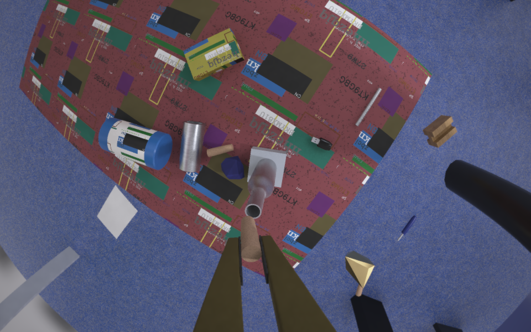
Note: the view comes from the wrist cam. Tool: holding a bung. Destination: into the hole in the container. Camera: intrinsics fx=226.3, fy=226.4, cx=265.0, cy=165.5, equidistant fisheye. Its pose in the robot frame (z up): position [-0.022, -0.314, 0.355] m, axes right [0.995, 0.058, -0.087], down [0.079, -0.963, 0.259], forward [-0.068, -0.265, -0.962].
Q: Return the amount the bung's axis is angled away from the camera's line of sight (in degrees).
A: 29°
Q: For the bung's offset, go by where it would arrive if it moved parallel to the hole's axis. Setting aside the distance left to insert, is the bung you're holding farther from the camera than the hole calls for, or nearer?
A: Nearer
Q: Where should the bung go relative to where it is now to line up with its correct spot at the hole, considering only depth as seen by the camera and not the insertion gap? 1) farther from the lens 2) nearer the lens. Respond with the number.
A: 1
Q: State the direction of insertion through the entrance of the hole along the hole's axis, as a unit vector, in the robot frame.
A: [0.00, 0.00, -1.00]
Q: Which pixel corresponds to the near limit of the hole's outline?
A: (255, 205)
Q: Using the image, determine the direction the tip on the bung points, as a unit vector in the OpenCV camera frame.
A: [-0.12, -0.26, 0.96]
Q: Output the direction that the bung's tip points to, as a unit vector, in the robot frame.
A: [-0.21, -0.01, -0.98]
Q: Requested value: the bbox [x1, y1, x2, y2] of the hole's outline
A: [246, 205, 260, 217]
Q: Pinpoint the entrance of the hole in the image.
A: (253, 211)
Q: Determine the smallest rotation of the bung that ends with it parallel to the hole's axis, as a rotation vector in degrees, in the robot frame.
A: [1, -12, 0]
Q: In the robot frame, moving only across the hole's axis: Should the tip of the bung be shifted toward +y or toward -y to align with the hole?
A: -y
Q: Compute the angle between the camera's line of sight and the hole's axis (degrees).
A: 28°
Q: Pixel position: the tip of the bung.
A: (247, 221)
